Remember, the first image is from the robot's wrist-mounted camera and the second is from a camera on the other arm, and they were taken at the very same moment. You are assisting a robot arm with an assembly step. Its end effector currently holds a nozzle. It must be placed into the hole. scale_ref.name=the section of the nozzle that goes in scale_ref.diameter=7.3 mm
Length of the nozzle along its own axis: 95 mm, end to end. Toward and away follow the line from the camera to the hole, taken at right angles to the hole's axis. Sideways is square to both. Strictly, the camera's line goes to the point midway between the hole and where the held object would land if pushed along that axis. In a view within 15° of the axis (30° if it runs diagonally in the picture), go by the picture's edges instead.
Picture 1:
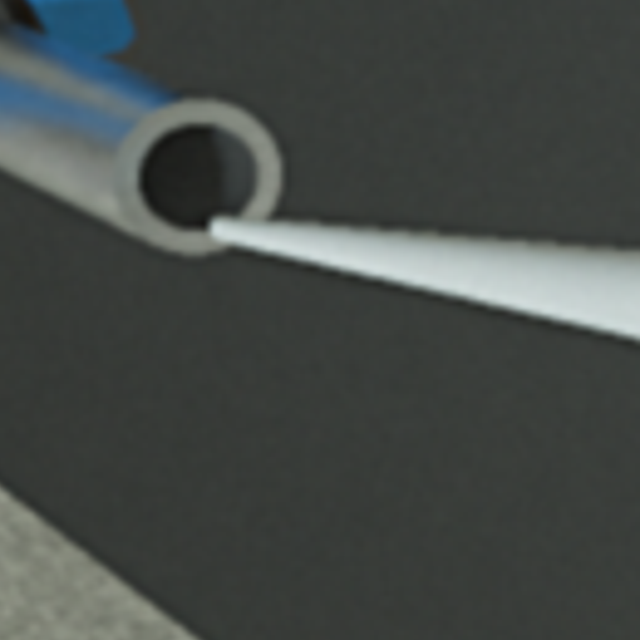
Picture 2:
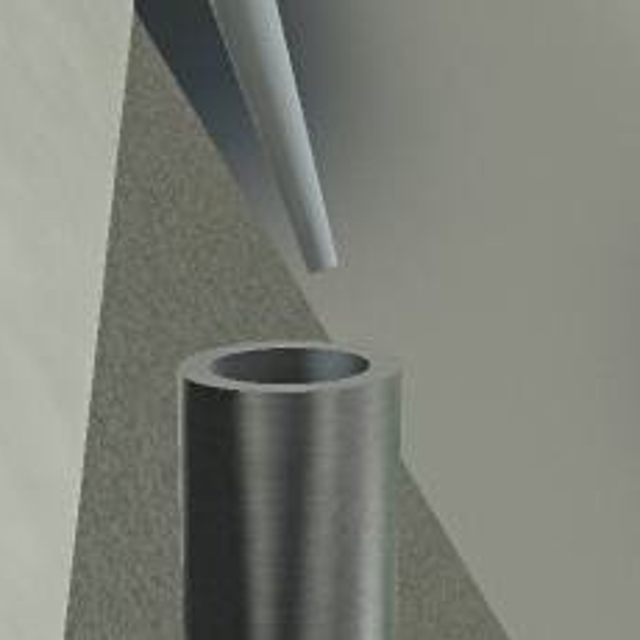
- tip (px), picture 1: (220, 227)
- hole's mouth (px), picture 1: (200, 177)
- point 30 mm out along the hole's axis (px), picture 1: (454, 289)
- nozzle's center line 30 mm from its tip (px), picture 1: (598, 287)
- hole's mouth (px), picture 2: (289, 365)
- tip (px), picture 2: (323, 268)
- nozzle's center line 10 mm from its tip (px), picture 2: (260, 58)
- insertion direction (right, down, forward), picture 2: [0.03, 0.91, 0.41]
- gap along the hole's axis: 4.2 mm
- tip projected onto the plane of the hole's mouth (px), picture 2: (322, 355)
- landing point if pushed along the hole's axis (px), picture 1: (189, 213)
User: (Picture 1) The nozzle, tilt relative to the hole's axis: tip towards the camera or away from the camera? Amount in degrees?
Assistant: towards, 12°
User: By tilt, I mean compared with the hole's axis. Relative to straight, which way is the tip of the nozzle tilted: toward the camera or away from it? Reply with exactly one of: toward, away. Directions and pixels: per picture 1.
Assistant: toward
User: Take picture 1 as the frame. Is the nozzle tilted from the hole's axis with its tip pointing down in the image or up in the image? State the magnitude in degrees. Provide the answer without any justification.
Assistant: down, 12°
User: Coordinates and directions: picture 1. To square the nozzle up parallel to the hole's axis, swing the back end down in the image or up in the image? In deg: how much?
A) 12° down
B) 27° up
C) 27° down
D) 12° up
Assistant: A
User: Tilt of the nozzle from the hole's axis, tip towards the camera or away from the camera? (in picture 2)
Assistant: towards
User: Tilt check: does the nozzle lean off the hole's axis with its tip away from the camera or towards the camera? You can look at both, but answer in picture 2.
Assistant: towards
